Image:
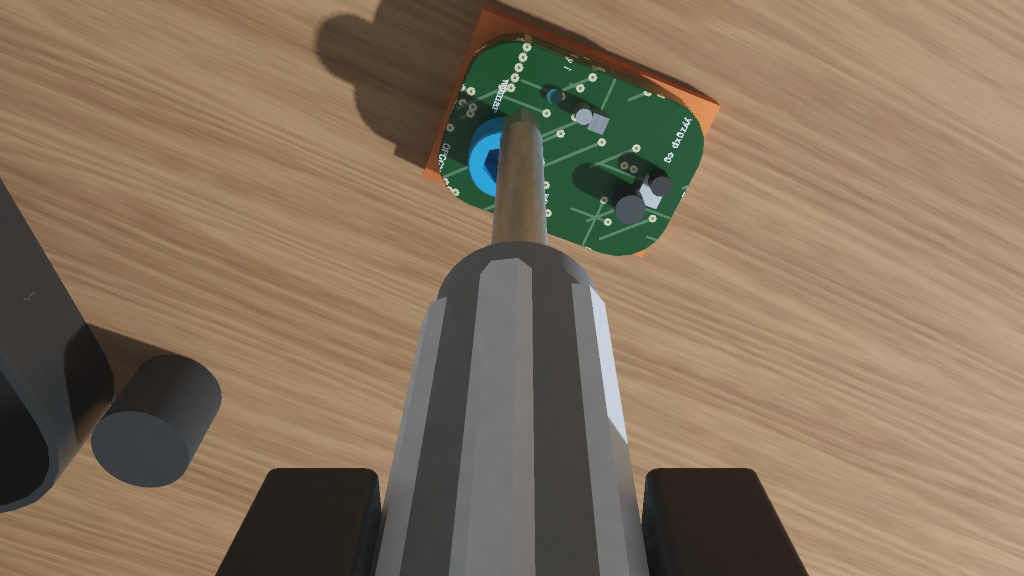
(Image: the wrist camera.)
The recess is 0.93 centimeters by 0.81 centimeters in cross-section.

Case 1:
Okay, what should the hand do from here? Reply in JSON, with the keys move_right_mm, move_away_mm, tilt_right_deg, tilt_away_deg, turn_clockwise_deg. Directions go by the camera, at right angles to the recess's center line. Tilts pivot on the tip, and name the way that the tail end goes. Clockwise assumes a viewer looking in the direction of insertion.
{"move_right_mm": -4.0, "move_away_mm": 10.9, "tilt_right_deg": 0, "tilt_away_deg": -1, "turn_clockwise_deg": 21}
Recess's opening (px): (502, 165)
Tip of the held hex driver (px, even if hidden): (521, 126)
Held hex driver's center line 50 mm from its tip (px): (519, 224)
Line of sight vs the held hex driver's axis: 18°
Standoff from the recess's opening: 5.8 mm
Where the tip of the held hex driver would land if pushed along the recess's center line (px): (521, 118)
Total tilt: 1°
